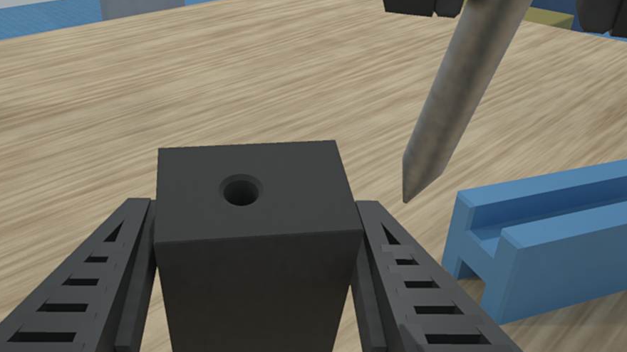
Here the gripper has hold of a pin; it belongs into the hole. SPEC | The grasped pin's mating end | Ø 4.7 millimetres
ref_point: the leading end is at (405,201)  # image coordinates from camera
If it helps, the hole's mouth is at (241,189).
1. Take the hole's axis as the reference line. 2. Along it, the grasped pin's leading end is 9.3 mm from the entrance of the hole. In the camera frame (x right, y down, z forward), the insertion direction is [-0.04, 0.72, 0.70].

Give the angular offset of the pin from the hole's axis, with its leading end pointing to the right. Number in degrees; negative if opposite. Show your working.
Leading end at (405,201)
20 mm back along its center line: (466,70)
If it were straight, that would be at (452,58)
The difference has a component of 13.2 px to the right
At about 11.05 px/mm, that's 13.2 / 11.05 = 1.2 mm
Its rear end leans asin(1.2 / 20) = 3° that way, so its leading end points to the left
Answer: -3
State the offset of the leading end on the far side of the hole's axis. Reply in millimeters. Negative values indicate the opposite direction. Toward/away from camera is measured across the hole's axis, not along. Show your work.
Leading end at (405,201), hole at (241,189)
Gap along the axis ≈ 9.3 mm
Pushed straight in, it lands at (389,248)
Its miss has a component of 34.6 px nearer to the camera
Scale that way ≈ 5.44 px/mm
Offset = 34.6 / 5.44 = 6.4 mm
Answer: -6.4
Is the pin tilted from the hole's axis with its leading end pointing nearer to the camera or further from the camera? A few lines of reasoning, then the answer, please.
Leading end at (405,201)
20 mm back along its center line: (466,70)
If it were straight, that would be at (452,58)
The difference has a component of 9.6 px nearer to the camera
At about 5.87 px/mm, that's 9.6 / 5.87 = 1.6 mm
Its rear end leans asin(1.6 / 20) = 5° that way, so its leading end points further from the camera
Answer: further
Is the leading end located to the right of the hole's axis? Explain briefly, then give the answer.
Leading end at (405,201), hole at (241,189)
Gap along the axis ≈ 9.3 mm
Pushed straight in, it lands at (389,248)
Its miss has a component of 155.5 px to the right
Scale that way ≈ 7.25 px/mm
Offset = 155.5 / 7.25 = 21.4 mm
Answer: yes
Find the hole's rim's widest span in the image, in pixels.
36
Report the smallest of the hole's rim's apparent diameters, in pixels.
26
